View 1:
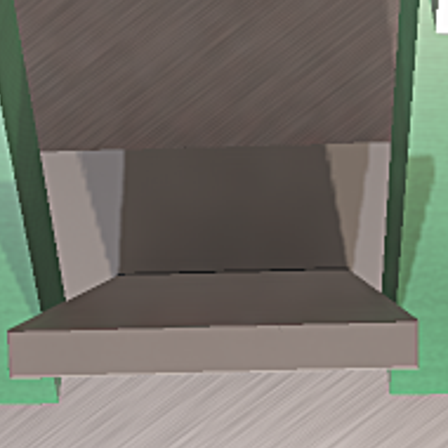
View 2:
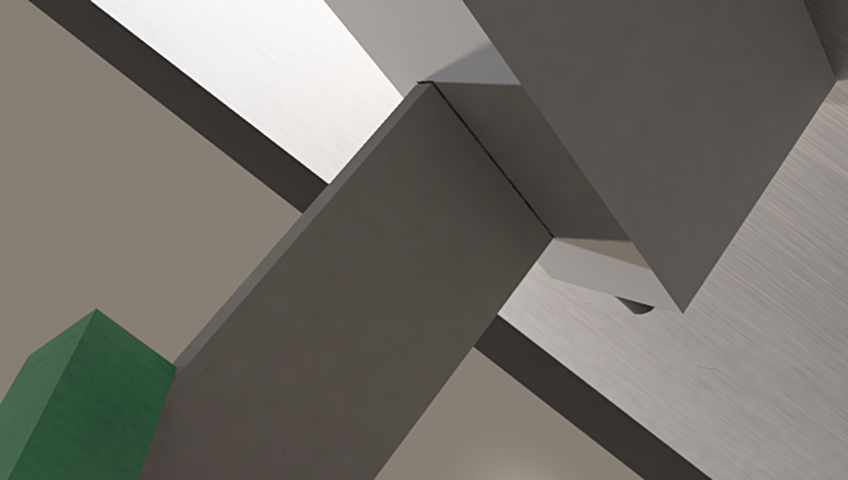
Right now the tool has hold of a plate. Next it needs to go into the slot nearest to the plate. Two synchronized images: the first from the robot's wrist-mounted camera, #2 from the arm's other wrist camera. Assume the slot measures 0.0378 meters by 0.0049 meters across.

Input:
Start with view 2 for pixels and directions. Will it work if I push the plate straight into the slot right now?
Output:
Yes. It's lined up and straight, so slide it straight in.
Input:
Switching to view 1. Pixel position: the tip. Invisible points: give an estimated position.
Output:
(233, 286)
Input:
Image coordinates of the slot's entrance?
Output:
(233, 285)
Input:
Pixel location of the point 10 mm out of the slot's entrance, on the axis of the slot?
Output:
(231, 289)
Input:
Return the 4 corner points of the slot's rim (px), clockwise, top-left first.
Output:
(116, 273), (349, 267), (350, 297), (117, 303)
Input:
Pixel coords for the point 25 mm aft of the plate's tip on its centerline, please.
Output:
(230, 296)
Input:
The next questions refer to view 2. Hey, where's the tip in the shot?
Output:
(489, 165)
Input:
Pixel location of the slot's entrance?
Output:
(490, 164)
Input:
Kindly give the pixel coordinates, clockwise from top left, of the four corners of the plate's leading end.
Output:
(416, 83), (431, 82), (553, 238), (537, 234)
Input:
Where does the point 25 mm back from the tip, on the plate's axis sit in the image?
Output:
(398, 278)
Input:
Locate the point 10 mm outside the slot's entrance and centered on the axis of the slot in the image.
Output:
(455, 208)
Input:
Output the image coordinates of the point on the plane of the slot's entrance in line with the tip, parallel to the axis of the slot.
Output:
(489, 164)
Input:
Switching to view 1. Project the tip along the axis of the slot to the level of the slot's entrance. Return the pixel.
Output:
(233, 286)
